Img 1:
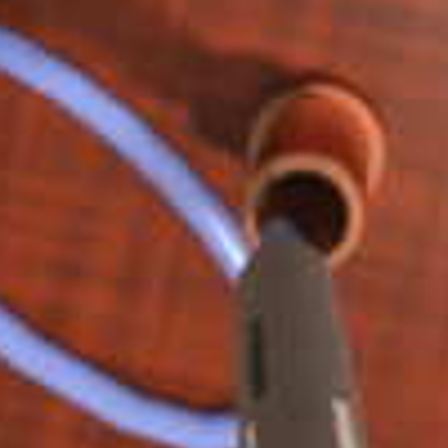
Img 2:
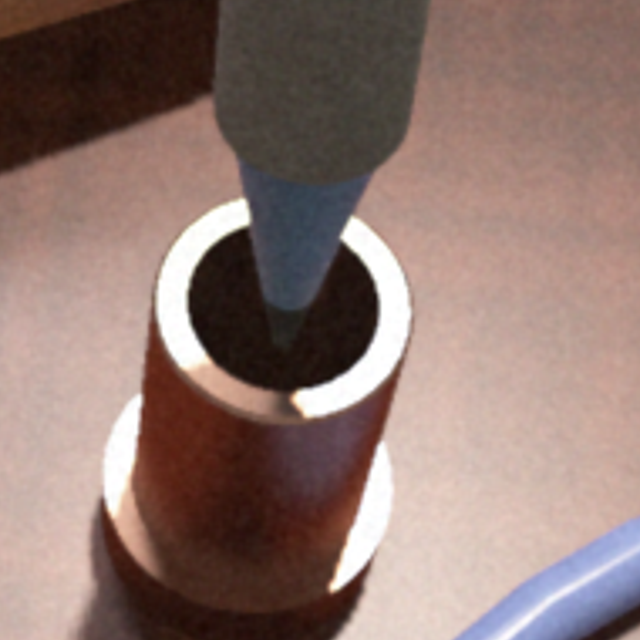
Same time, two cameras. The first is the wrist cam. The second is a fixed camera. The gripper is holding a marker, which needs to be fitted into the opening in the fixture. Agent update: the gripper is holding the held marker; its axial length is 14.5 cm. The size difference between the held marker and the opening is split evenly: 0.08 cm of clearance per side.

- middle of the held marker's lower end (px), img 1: x=276, y=215
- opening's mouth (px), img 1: x=302, y=216
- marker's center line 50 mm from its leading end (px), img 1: x=295, y=391
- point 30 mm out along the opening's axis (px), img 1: x=282, y=310
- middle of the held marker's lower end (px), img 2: x=282, y=341
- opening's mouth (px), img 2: x=283, y=304
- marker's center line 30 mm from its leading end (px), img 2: x=318, y=51
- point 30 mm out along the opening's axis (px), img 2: x=331, y=67
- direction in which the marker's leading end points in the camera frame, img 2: [0.01, 0.58, 0.82]
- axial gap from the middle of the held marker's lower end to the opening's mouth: 1.3 mm
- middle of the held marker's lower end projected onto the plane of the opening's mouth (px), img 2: x=280, y=350
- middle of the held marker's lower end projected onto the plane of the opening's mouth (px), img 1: x=277, y=211

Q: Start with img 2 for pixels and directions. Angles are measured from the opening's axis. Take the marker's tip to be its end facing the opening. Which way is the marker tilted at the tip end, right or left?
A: Right

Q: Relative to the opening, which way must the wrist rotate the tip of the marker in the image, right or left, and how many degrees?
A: Left, 2.6 degrees

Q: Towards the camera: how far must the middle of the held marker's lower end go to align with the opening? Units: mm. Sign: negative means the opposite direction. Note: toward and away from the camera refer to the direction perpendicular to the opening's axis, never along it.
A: -3.6

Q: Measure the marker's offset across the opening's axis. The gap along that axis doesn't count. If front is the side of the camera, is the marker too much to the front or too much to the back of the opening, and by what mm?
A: Too much to the front, 3.6 mm.

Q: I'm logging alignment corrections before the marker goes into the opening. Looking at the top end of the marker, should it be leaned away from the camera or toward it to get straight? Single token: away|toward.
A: toward

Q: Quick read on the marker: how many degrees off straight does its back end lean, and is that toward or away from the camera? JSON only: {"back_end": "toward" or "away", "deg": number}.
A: {"back_end": "away", "deg": 7.3}
